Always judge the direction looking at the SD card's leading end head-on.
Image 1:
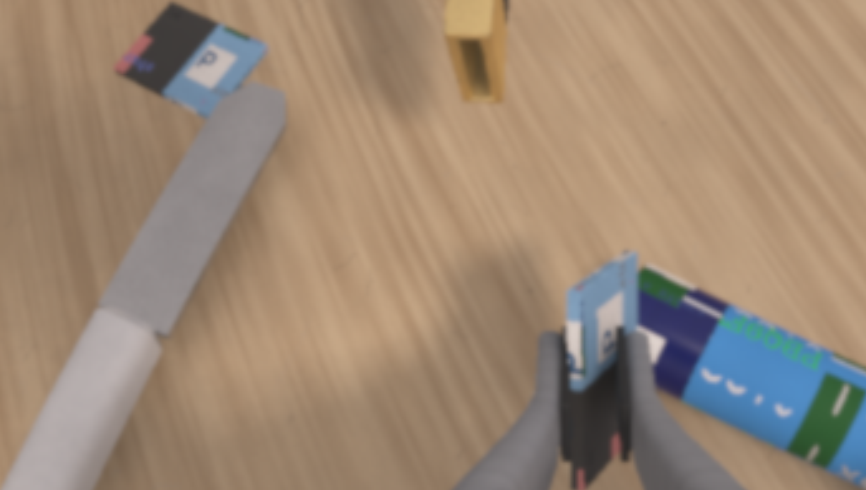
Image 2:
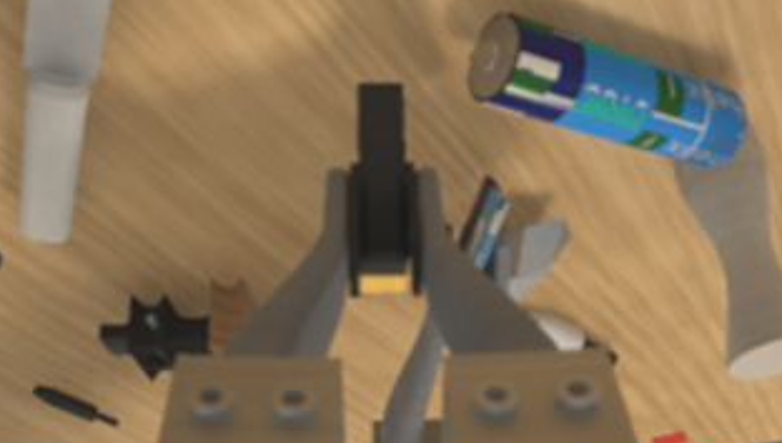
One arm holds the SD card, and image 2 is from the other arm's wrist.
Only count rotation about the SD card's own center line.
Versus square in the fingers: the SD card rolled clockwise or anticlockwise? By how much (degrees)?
22 degrees clockwise
